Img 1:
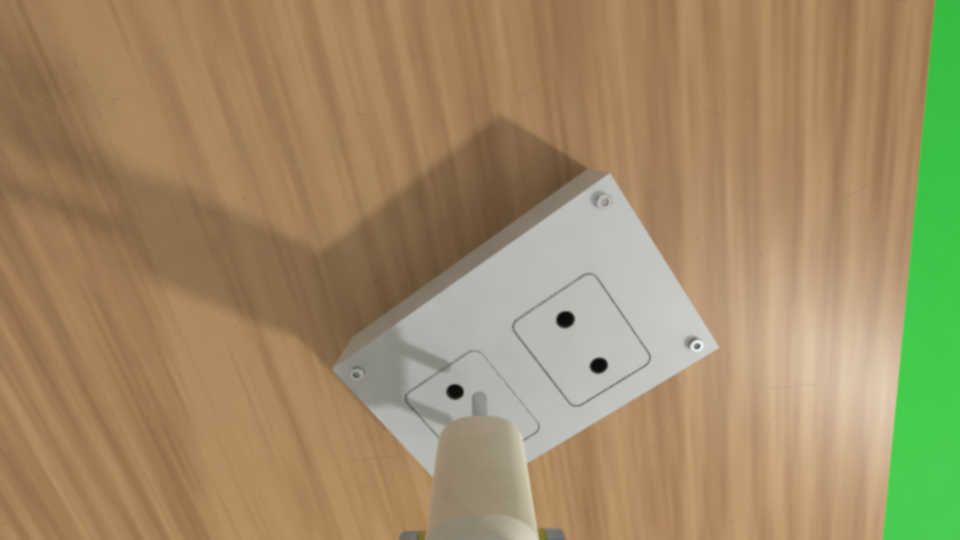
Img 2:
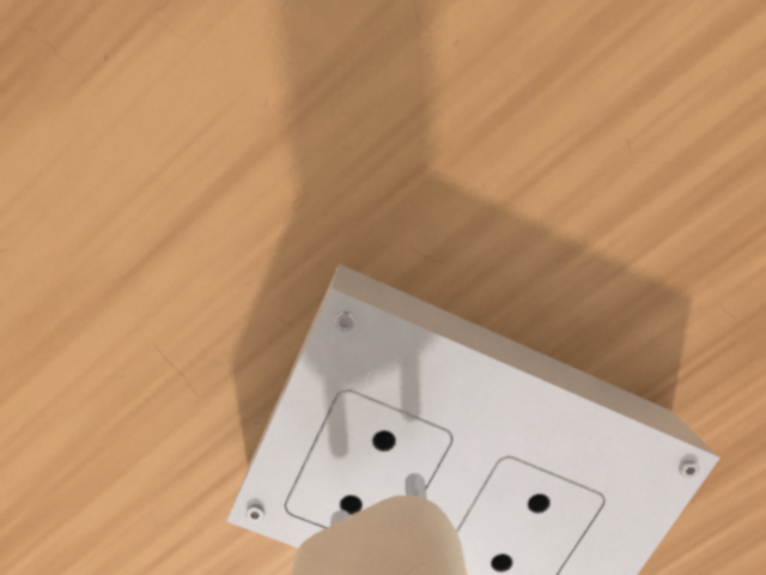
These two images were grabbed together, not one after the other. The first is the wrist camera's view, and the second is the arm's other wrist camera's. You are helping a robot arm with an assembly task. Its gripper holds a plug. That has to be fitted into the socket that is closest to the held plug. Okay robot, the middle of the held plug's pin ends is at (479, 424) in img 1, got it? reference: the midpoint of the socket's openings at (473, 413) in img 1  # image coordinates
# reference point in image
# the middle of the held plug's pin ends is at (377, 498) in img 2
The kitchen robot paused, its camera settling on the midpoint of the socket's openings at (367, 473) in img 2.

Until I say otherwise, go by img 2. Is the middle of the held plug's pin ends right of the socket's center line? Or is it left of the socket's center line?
right
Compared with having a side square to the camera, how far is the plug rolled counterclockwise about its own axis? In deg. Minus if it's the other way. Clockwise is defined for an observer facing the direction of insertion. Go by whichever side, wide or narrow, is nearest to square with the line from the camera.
30.5
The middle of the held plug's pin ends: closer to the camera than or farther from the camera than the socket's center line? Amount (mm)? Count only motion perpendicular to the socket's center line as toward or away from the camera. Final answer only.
farther, 1 mm
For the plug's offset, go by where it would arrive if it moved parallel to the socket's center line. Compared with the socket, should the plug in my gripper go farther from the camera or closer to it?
It should go closer to the camera.
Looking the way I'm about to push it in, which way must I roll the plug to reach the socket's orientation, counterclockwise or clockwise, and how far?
Counterclockwise, 35.3°.
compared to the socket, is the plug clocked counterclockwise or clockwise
clockwise
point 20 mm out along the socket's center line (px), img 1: (472, 457)
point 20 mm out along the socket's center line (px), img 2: (365, 531)
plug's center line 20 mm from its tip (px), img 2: (376, 565)
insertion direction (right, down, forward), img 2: [-0.01, -0.28, 0.96]
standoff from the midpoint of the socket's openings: 8 mm
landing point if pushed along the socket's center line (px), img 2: (377, 477)
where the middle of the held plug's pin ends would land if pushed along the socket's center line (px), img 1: (479, 408)
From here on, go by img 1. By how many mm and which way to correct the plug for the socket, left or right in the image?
2 mm left
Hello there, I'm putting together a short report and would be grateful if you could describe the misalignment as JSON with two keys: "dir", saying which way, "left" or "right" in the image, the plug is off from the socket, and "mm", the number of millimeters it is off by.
{"dir": "right", "mm": 2}
